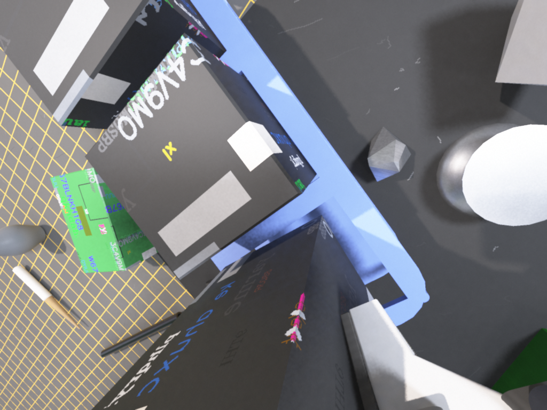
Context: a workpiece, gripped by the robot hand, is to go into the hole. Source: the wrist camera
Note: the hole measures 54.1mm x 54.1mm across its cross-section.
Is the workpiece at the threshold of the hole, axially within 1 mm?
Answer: No
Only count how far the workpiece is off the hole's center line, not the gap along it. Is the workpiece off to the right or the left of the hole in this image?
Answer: The left
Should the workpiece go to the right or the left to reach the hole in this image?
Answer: The right
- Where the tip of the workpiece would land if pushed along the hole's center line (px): [303, 282]
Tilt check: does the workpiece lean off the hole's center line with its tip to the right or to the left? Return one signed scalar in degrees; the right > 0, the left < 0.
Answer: 0
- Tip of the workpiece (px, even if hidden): [300, 290]
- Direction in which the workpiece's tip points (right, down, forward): [0.25, -0.23, 0.94]
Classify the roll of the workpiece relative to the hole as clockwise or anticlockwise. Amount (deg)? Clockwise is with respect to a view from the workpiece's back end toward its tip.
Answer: Clockwise, 5°
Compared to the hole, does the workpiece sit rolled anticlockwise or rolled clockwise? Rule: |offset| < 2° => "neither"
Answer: Clockwise
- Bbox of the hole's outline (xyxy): [240, 196, 408, 343]
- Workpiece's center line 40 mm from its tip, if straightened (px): [281, 370]
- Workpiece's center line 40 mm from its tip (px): [281, 370]
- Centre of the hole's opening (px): [318, 276]
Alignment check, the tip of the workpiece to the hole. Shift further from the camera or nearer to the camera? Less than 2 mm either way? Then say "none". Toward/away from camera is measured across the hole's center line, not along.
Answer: Nearer
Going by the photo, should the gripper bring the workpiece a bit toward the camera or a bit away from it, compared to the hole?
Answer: A bit toward the camera, 5 mm.
